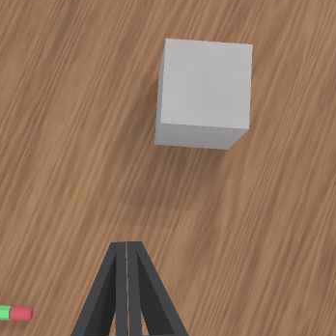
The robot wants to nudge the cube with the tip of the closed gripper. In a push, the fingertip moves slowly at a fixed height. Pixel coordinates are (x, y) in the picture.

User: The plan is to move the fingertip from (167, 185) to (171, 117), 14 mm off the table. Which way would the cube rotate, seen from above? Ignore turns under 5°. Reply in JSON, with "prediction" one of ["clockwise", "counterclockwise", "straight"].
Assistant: {"prediction": "clockwise"}
